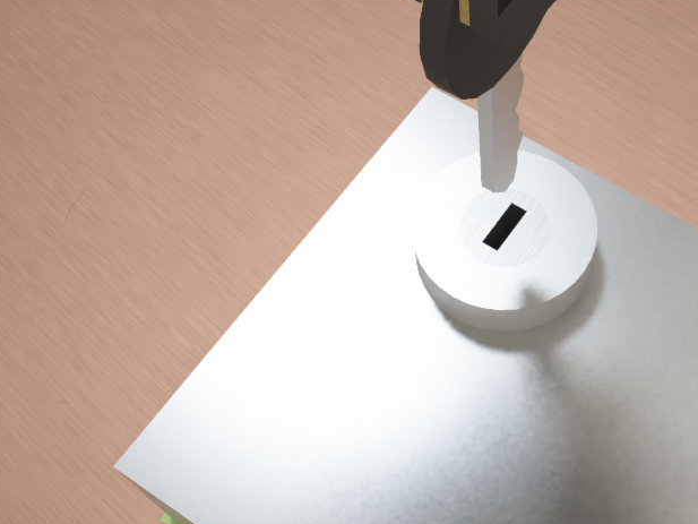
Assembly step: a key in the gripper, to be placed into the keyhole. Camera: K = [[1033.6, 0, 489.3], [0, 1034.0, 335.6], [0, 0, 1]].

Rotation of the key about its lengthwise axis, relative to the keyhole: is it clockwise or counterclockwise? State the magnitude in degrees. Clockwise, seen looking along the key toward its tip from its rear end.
1 degree counterclockwise
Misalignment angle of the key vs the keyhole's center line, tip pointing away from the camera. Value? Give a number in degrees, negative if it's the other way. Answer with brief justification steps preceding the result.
Tip at [503, 182]
20 mm back along its center line: [502, 84]
If it were straight, that would be at [503, 85]
The difference has a component of 1.4 px away from the camera
At about 7.12 px/mm, that's 1.4 / 7.12 = 0.2 mm
Its rear end leans asin(0.2 / 20) = 1° that way, so its tip points towards the camera
Answer: -1
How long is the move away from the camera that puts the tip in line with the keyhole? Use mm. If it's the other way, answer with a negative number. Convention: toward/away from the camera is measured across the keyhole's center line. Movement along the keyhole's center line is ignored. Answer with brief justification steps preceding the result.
Tip at [503, 182], keyhole at [504, 226]
Gap along the axis ≈ 14.8 mm
Pushed straight in, it lands at [502, 239]
Its miss has a component of 12.8 px towards the camera
Scale that way ≈ 6.01 px/mm
Offset = 12.8 / 6.01 = 2.1 mm
Answer: +2.1
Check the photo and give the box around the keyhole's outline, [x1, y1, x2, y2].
[481, 202, 527, 251]
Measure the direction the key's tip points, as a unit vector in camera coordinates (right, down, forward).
[0.02, 0.43, 0.90]
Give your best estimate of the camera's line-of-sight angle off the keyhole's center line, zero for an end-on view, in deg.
31
